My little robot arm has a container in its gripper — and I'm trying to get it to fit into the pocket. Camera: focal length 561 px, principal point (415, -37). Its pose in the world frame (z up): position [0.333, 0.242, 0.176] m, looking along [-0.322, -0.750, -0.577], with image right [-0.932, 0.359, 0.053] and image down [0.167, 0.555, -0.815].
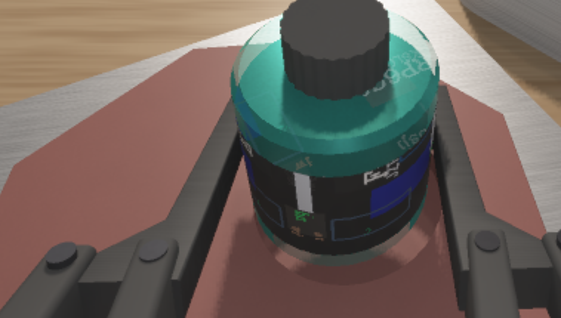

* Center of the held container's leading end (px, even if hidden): (341, 183)
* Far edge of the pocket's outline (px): (347, 113)
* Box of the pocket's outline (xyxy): [253, 113, 443, 284]
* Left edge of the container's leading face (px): (261, 189)
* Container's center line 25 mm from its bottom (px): (339, 124)
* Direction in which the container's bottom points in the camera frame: [-0.05, 0.81, 0.58]
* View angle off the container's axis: 33°
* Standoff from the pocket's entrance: 4 mm
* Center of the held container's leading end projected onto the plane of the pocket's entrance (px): (342, 191)
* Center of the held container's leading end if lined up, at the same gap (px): (350, 179)
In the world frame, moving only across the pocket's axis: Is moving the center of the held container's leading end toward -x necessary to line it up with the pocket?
Yes
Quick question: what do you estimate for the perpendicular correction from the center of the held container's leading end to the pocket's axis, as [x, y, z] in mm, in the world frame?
[-2.5, -0.4, 0.0]
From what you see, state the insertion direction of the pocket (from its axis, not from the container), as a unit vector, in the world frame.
[0.00, 0.00, -1.00]
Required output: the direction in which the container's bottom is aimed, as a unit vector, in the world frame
[0.00, 0.00, -1.00]
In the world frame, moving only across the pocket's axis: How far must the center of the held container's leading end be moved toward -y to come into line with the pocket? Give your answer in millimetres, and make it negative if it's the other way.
0
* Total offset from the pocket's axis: 2 mm
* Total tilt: 0°
